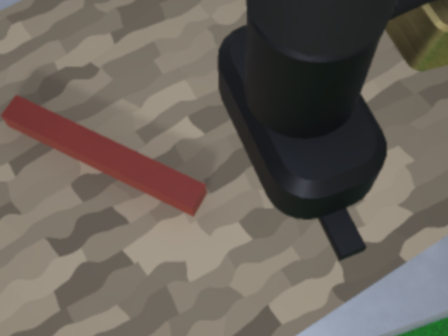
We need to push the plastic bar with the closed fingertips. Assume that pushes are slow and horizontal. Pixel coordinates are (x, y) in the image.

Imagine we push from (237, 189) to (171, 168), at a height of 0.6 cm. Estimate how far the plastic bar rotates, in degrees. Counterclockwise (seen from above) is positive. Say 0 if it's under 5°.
0
